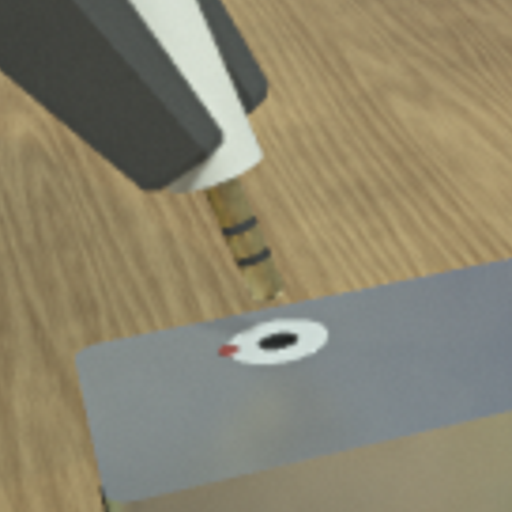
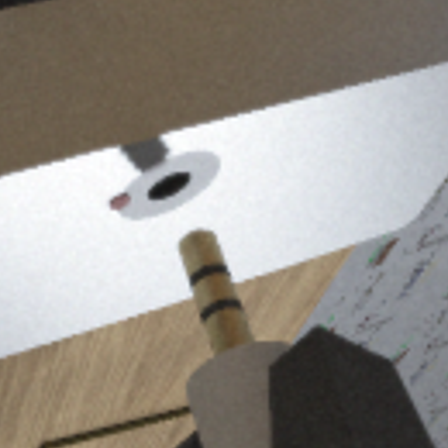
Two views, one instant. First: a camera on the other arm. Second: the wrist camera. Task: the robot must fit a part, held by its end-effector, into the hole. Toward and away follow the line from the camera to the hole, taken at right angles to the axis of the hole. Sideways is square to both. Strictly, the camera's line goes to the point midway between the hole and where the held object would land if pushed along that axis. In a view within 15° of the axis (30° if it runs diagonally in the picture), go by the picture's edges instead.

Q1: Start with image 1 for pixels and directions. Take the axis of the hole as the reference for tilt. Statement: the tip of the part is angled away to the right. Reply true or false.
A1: true
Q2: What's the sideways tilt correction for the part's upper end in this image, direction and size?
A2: Right, 13°
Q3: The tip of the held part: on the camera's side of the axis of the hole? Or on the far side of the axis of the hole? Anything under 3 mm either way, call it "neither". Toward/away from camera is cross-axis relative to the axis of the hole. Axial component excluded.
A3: neither
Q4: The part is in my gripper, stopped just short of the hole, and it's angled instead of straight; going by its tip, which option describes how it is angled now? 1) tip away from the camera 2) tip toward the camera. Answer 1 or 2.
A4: 2
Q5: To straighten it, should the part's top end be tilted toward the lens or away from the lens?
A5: Toward the lens, 7 degrees.
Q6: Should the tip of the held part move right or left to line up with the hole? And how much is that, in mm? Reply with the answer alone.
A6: 0.1 mm left
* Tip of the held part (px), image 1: (270, 296)
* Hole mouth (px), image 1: (278, 341)
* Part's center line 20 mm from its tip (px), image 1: (190, 116)
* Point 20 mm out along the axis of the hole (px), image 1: (246, 161)
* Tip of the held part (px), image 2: (195, 237)
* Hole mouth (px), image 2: (168, 185)
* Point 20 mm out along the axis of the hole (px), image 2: (275, 385)
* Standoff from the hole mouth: 5.3 mm
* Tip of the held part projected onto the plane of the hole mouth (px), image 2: (168, 187)
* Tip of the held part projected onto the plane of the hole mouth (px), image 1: (278, 342)
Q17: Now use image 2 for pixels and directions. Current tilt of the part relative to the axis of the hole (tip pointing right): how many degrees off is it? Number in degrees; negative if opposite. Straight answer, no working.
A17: 7
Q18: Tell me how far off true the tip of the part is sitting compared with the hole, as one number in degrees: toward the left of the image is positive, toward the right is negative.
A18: -7°
